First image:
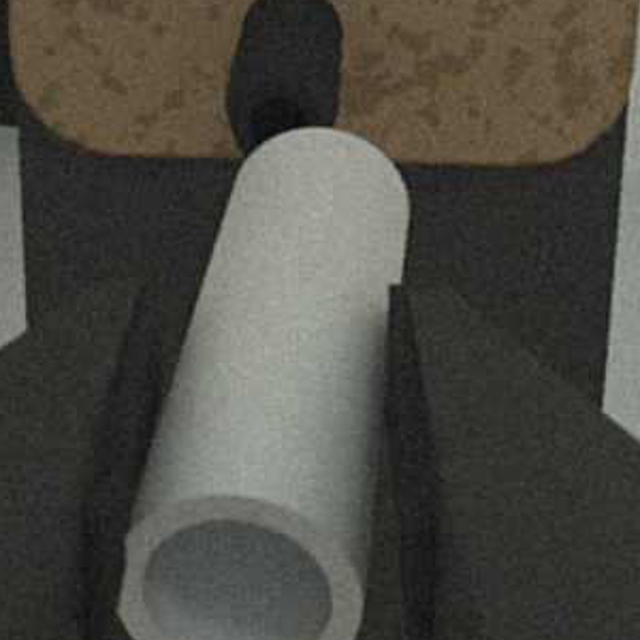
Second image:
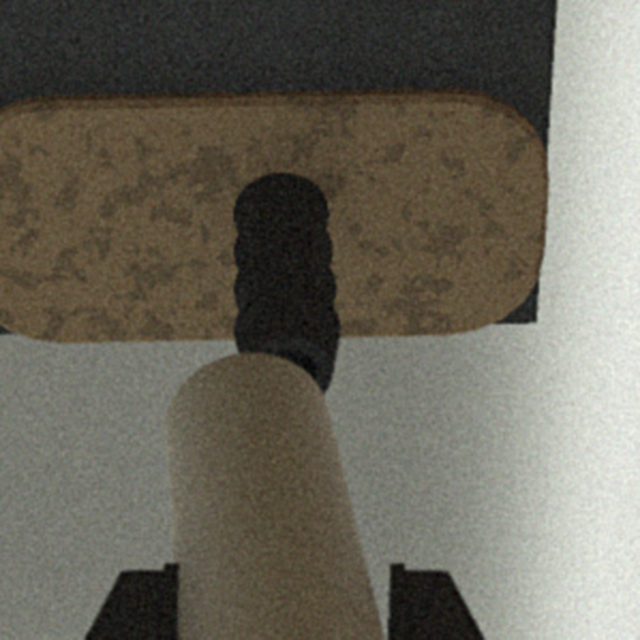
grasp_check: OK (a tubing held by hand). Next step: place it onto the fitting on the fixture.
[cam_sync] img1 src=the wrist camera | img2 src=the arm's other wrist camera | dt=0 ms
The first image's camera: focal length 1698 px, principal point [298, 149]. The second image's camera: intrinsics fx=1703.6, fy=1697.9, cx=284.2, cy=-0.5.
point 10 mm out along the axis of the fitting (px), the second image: [293, 443]
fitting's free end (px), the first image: [278, 125]
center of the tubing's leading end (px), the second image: [247, 425]
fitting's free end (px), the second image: [289, 373]

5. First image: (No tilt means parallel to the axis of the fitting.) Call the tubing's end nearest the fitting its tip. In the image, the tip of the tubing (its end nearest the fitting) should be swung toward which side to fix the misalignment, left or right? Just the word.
left
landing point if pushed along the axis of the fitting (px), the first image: [323, 157]

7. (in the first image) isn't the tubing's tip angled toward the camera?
yes
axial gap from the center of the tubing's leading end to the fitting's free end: 11.0 mm
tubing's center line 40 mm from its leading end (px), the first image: [249, 537]
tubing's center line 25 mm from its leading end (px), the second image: [276, 610]
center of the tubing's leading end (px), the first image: [320, 205]
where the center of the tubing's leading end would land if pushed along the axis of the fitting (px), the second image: [246, 348]
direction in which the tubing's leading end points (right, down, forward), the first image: [0.11, -0.45, 0.89]

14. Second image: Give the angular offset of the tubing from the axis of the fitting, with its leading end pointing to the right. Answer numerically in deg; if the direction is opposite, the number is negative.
-4.4

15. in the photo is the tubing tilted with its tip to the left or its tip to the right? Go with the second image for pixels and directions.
left
